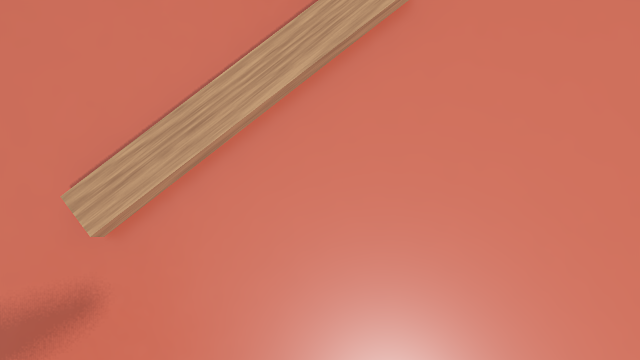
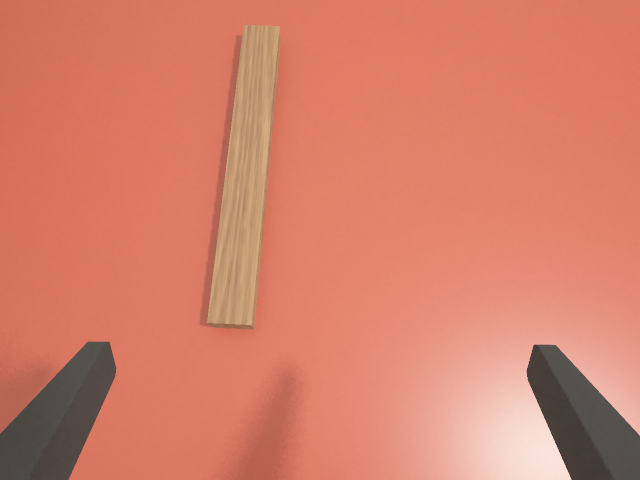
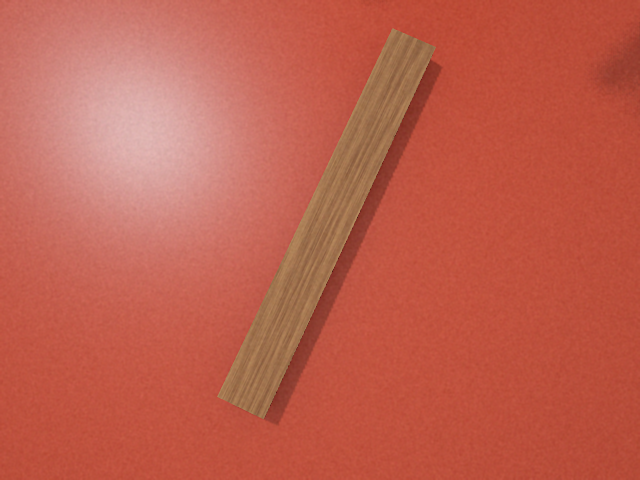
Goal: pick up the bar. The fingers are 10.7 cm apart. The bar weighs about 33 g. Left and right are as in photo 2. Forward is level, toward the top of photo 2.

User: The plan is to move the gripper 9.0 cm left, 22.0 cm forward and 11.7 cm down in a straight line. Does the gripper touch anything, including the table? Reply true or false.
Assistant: false
